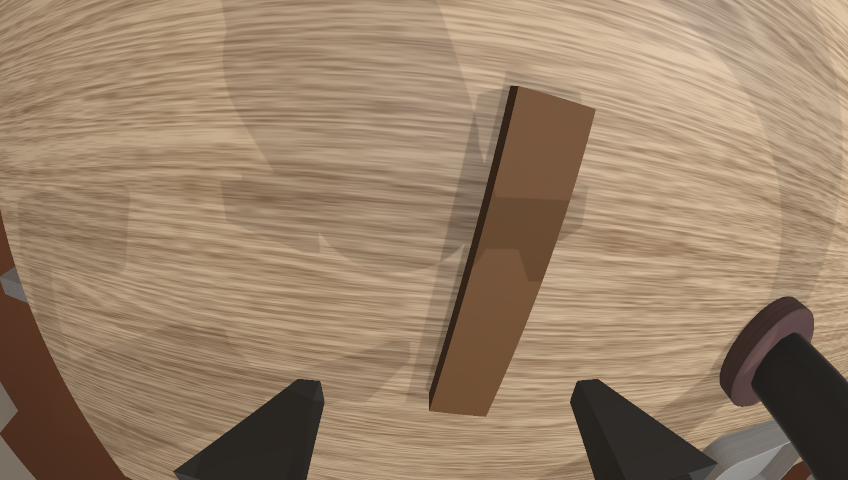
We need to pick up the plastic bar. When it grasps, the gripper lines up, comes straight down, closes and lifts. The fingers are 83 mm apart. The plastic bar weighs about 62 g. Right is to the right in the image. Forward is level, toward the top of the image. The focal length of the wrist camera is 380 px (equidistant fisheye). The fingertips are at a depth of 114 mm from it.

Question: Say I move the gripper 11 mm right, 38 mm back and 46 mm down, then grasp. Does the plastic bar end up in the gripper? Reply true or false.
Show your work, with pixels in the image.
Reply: Open fingertips: (377, 377) and (548, 376)
Their height above the table: 19 mm
Way in: clear.
Between the pads: nothing. They close 5 mm short of it.
Answer: false

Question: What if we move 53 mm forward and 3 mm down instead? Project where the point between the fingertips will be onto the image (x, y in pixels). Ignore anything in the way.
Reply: (458, 241)

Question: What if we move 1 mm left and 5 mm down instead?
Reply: (448, 386)
